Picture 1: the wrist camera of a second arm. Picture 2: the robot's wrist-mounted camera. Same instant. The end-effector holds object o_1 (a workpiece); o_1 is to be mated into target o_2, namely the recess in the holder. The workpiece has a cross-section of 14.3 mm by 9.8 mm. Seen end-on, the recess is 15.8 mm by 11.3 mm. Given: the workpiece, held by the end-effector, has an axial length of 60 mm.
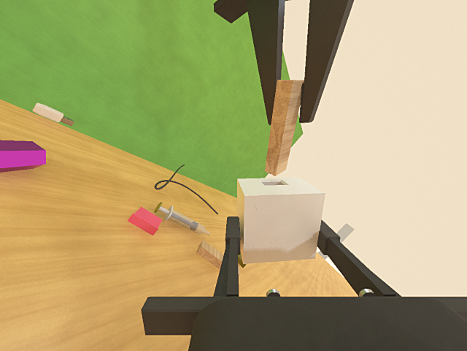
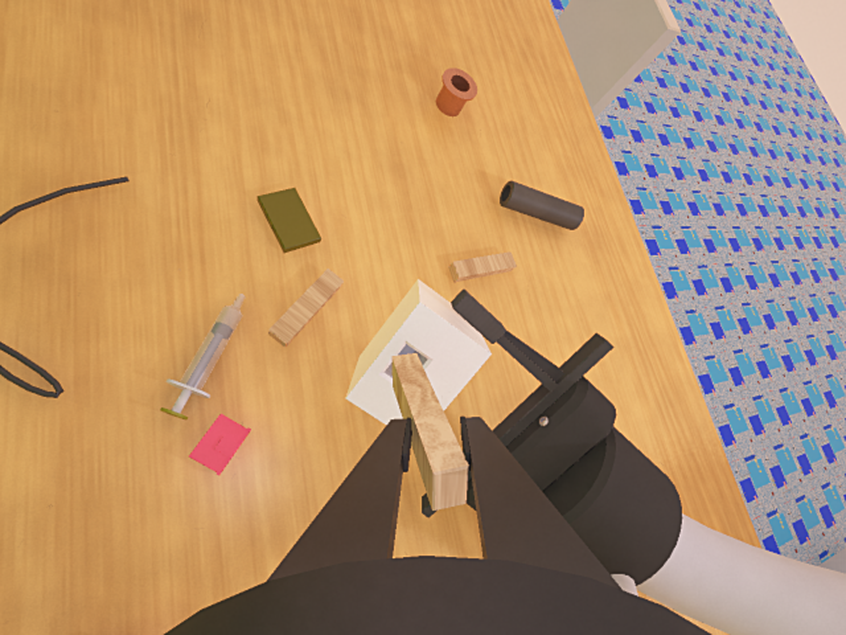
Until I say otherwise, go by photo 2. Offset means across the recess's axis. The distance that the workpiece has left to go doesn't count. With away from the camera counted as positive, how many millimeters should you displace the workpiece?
2 mm
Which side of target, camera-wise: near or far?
Near.
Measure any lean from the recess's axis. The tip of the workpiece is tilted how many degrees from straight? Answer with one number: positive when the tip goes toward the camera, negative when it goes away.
+10°
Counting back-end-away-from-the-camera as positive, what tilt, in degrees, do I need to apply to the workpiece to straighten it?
-10 degrees
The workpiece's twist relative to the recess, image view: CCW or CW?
CCW
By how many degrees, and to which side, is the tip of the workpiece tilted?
13° to the left
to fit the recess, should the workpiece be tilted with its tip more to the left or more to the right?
right
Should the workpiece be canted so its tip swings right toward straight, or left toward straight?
Right
